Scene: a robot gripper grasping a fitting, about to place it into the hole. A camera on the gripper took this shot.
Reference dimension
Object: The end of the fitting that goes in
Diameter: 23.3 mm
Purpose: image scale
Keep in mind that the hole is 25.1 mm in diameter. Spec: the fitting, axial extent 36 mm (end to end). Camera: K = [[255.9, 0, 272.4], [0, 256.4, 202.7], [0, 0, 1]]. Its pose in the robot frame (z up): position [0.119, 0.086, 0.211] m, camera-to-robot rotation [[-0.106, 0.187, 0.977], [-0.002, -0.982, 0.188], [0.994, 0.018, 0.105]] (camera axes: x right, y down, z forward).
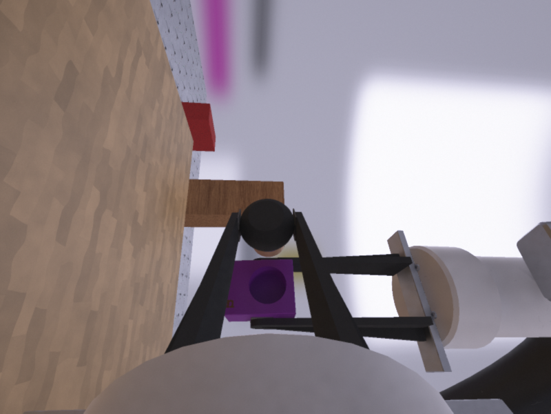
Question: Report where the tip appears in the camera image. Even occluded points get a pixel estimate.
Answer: (268, 242)
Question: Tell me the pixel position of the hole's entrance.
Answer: (267, 284)
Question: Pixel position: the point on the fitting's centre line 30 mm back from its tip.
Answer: (266, 220)
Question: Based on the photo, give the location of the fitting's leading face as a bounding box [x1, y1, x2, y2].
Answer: [253, 228, 284, 256]
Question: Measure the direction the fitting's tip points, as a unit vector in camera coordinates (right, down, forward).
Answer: [0.03, 0.57, 0.82]
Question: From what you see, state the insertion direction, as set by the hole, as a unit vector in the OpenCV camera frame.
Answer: [0.00, 0.56, 0.83]
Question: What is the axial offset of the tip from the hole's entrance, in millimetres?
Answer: 5.3 mm
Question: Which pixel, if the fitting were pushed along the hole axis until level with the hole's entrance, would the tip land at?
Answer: (268, 245)
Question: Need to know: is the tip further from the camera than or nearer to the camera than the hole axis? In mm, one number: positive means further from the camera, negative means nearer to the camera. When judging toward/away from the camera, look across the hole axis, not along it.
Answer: +28.0
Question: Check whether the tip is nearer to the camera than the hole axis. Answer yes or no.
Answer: No
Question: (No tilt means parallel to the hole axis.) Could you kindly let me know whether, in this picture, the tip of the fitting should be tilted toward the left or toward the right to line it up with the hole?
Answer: The tip should be tilted toward the left.
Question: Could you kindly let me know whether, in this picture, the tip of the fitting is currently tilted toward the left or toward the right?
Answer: The tip is tilted toward the right.
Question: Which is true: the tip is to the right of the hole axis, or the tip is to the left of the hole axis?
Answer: Right
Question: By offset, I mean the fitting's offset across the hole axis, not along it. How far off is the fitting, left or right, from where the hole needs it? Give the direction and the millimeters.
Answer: 1.9 mm right
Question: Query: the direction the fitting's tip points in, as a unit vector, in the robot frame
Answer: [0.91, -0.40, 0.12]
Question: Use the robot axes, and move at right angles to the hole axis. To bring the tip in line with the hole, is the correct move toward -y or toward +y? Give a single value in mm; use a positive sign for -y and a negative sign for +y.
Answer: +25.8
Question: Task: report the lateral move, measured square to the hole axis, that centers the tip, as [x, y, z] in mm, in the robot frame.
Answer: [-11.1, -25.8, -1.8]
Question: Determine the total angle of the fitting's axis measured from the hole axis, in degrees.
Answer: 2°
